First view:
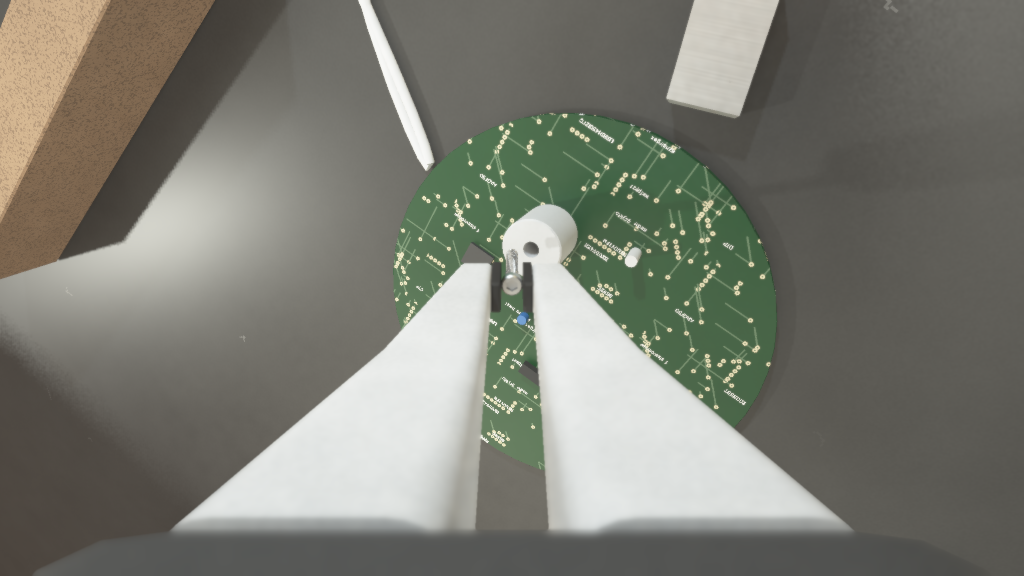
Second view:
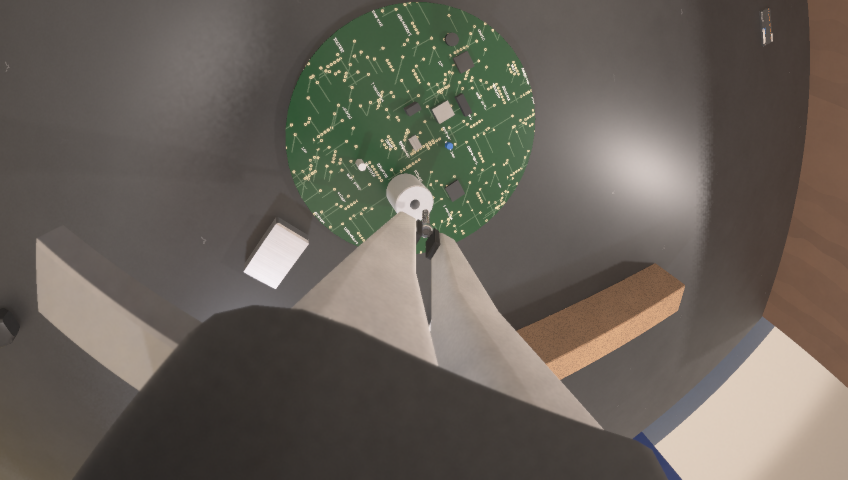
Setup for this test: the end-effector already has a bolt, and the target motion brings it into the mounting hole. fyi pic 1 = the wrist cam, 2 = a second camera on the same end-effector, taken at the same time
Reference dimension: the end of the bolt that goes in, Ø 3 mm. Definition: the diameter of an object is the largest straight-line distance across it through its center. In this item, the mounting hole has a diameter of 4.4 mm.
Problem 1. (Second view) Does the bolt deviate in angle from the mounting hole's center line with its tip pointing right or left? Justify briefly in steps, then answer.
Tip at (425, 212)
20 mm back along its center line: (425, 228)
If it were straight, that would be at (443, 234)
The difference has a component of 17.1 px left
At about 2.67 px/mm, that's 17.1 / 2.67 = 6.4 mm
Its back end leans asin(6.4 / 20) = 19° that way, so its tip points right
Answer: Right
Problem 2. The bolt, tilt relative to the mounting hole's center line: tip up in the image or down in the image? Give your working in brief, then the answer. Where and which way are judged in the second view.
Tip at (425, 212)
20 mm back along its center line: (425, 228)
If it were straight, that would be at (443, 234)
The difference has a component of 7.5 px up in the image
At about 2.5 px/mm, that's 7.5 / 2.5 = 3.0 mm
Its back end leans asin(3.0 / 20) = 9° that way, so its tip points down in the image
Answer: Down
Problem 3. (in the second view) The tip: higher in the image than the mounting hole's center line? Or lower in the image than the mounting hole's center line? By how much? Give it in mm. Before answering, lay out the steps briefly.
Tip at (425, 212), mounting hole at (415, 204)
Gap along the axis ≈ 5.2 mm
Pushed straight in, it lands at (421, 207)
Its miss has a component of 4.1 px down in the image
Scale that way ≈ 2.23 px/mm
Offset = 4.1 / 2.23 = 1.8 mm
Answer: Lower, 1.8 mm
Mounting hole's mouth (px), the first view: (531, 249)
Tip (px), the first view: (512, 254)
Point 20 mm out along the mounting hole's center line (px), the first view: (503, 275)
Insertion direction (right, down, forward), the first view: [0.35, -0.35, 0.87]
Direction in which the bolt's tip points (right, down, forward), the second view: [0.00, -0.34, 0.94]
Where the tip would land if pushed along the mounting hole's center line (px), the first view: (518, 247)
